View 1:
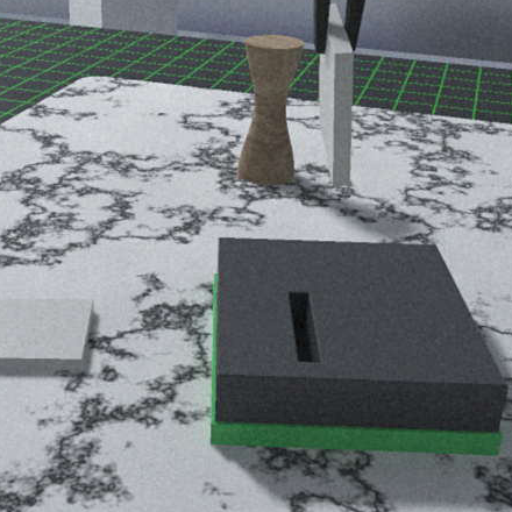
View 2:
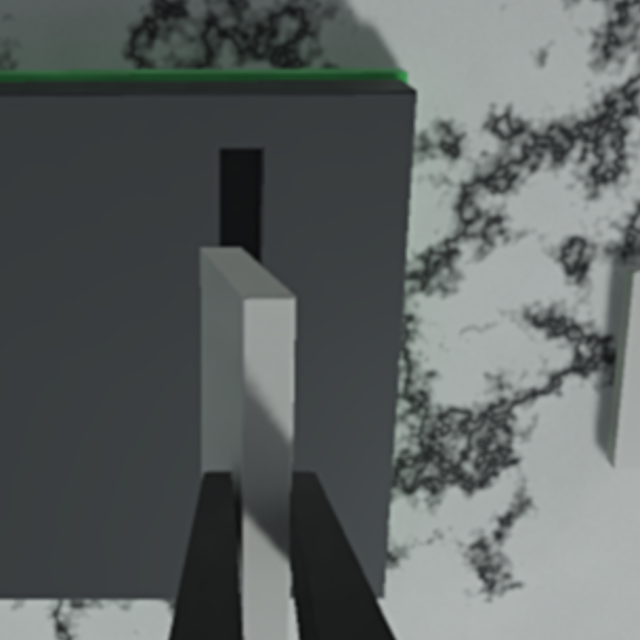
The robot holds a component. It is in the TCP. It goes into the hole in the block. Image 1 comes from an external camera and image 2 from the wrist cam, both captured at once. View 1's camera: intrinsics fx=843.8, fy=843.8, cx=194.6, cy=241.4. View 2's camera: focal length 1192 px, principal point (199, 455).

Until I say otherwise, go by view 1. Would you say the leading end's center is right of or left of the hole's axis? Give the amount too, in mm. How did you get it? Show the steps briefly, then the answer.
Leading end at (333, 152), hole at (304, 324)
Gap along the axis ≈ 59.8 mm
Pushed straight in, it lands at (316, 322)
Its miss has a component of 12.0 px right
Scale that way ≈ 3.05 px/mm
Offset = 12.0 / 3.05 = 3.9 mm
=> 3.9 mm right
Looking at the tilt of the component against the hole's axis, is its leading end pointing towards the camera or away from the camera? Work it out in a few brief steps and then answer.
If it were straight, the component would be seen about 70° from end-on
It's seen about 63° from end-on
Its back end leans 70 - 63 = 7° towards the camera, so its leading end points away from the camera
=> Away
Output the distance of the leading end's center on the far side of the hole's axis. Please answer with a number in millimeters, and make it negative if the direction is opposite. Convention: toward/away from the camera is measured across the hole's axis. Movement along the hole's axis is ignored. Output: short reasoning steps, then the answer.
View 1: leading end at (333, 152), hole at (304, 324)
View 2: leading end at (220, 410), hole at (239, 276)
Let g be the gap along the axis, d the offset away from view 1's camera, and s the offset to the right in view 1
s ≈ 4.0 mm
In view 1 it looks 52.1 mm out along the axis: 0.85 g + 0.52 d = 52.1
In view 2 it looks 16.3 mm out along the axis: 0.26 g + 0.93 d - 0.26 s = 16.3
Solving: g = 60.2 mm, d = 1.8 mm
=> 1.8
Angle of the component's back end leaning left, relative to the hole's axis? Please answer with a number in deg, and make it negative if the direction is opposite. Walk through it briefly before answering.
Leading end at (333, 152)
30 mm back along its center line: (335, 57)
If it were straight, that would be at (343, 53)
The difference has a component of 8.4 px left
At about 3.57 px/mm, that's 8.4 / 3.57 = 2.4 mm
Its back end leans asin(2.4 / 30) = 5° that way, so its leading end points right
=> 5
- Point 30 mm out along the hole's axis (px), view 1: (311, 243)
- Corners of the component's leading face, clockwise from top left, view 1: (319, 124), (334, 123), (350, 185), (332, 186)
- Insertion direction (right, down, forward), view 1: [-0.02, 0.90, 0.44]
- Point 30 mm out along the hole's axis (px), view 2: (245, 328)
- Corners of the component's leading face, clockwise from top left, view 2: (200, 247), (240, 247), (238, 560), (202, 562)
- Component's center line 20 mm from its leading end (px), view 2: (240, 454)
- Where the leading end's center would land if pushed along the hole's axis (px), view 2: (214, 285)
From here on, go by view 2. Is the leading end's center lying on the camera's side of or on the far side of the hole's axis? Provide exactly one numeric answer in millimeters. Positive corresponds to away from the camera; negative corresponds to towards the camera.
1.2
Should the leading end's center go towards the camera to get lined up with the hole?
Yes
